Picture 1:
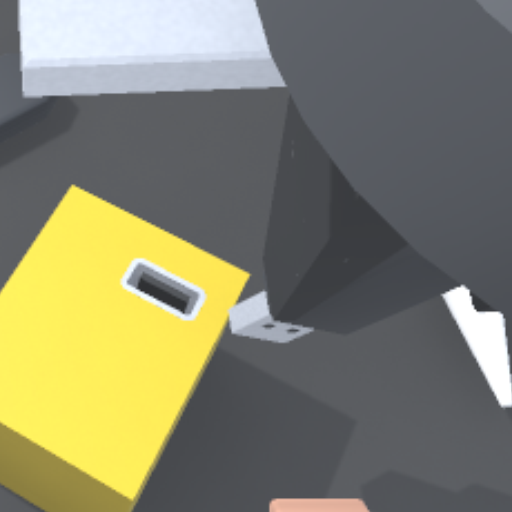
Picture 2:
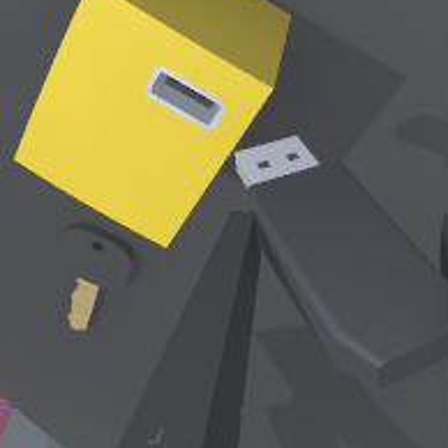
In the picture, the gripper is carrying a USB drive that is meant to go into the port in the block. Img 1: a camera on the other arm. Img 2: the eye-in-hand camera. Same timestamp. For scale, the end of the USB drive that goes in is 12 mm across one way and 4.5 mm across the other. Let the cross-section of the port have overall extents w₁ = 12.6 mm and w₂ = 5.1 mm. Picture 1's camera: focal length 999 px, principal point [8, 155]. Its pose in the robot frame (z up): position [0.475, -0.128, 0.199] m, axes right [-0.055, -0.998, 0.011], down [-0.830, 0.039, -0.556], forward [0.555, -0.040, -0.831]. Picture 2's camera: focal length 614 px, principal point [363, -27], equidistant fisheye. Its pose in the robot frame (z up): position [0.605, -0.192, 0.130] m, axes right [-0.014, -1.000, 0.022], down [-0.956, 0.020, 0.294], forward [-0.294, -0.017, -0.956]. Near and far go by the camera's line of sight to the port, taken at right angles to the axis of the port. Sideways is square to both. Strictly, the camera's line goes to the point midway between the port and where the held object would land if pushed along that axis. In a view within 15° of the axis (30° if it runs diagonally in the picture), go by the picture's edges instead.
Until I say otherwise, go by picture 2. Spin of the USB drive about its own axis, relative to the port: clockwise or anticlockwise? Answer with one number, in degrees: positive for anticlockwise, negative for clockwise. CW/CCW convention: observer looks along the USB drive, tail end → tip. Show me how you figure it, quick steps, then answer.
Across its tip, its midline runs from [235, 161] to [297, 144]
Matched to the port, that would run from [238, 145] to [293, 159]
So it's rolled about 33° anticlockwise
Final answer: 33
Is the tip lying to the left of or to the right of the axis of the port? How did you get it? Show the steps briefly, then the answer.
Tip at [266, 153], port at [185, 99]
Gap along the axis ≈ 3.0 mm
Pushed straight in, it lands at [268, 144]
Its miss has a component of 93.6 px to the right
Scale that way ≈ 5.54 px/mm
Offset = 93.6 / 5.54 = 16.9 mm
Final answer: Right
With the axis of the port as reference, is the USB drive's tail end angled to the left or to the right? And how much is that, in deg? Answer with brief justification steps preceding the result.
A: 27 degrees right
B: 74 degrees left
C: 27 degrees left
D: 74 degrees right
Tip at [266, 153]
30 mm back along its center line: [346, 263]
If it were straight, that would be at [243, 269]
The difference has a component of 97.6 px to the right
At about 7.05 px/mm, that's 97.6 / 7.05 = 13.8 mm
Its tail end leans asin(13.8 / 30) = 27° that way, so its tip points to the left
Final answer: A
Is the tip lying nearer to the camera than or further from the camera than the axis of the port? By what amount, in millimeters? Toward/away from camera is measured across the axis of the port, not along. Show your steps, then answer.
Picture 2: tip at [266, 153], port at [185, 99]
Picture 1: tip at [255, 326], port at [163, 288]
Let g be the gap along the axis, d the offset away from picture 2's camera, and s the offset to the right in picture 2
s ≈ 16.9 mm
In picture 2 it looks 2.3 mm out along the axis: 0.54 g + 0.84 d - 0.12 s = 2.3
In picture 1 it looks -1.2 mm out along the axis: 0.47 g - 0.89 d + 0.02 s = -1.2
Solving: g = 2.9 mm, d = 3.3 mm
Final answer: Further, 3.3 mm
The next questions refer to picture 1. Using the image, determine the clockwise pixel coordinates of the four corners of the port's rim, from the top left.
[138, 262], [201, 294], [189, 316], [125, 283]
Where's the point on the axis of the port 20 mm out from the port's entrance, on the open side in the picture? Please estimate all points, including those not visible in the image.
[180, 234]
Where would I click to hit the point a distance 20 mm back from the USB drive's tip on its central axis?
[340, 285]
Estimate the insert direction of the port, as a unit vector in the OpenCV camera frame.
[-0.01, 0.56, 0.83]
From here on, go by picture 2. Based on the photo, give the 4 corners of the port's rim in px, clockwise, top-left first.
[160, 70], [222, 106], [209, 126], [149, 91]
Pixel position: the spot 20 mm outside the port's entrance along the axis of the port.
[155, 161]
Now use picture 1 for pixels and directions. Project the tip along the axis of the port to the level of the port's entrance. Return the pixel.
[252, 333]
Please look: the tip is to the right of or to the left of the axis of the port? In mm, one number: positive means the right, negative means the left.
17.2
